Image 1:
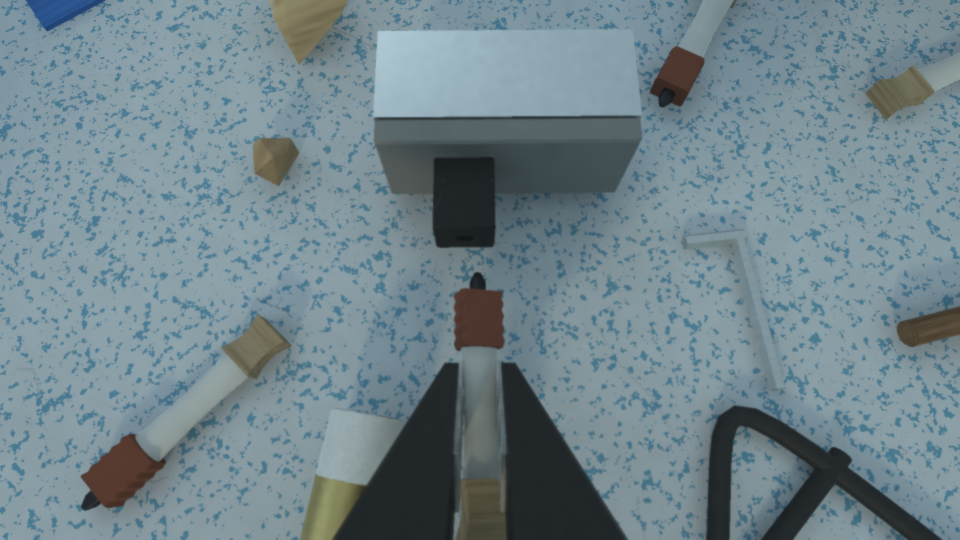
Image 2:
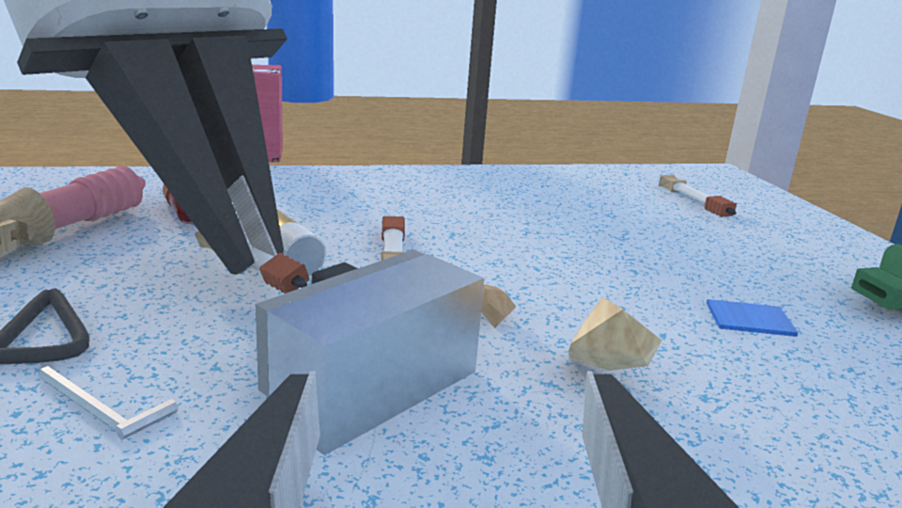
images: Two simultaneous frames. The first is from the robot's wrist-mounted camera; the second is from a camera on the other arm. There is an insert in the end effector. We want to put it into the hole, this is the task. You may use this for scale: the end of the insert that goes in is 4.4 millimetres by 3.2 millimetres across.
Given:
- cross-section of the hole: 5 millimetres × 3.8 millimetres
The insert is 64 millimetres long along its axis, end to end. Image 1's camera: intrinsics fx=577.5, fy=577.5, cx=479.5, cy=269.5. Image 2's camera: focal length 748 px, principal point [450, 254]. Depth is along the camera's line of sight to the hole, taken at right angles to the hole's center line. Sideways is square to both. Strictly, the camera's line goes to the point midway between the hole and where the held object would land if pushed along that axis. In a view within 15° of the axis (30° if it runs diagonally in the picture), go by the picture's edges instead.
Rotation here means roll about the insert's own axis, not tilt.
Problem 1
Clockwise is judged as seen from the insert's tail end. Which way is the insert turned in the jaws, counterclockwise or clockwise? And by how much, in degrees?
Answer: 20° clockwise

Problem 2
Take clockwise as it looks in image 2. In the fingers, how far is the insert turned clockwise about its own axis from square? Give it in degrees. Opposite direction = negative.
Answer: -20

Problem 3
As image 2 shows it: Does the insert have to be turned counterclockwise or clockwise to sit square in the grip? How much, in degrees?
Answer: 20° clockwise
